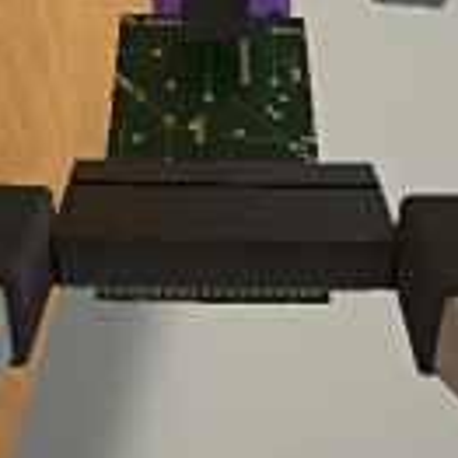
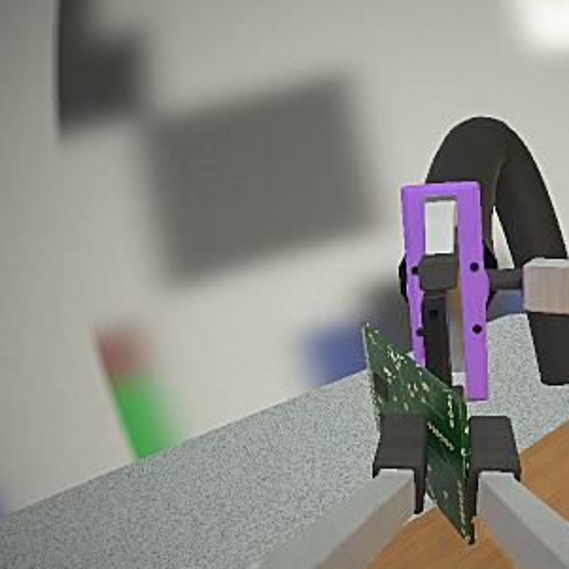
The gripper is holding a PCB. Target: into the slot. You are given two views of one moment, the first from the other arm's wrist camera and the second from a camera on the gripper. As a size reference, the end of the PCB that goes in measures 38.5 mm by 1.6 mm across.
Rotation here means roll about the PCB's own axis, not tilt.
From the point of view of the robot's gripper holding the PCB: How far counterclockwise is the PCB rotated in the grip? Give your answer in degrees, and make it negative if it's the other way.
7
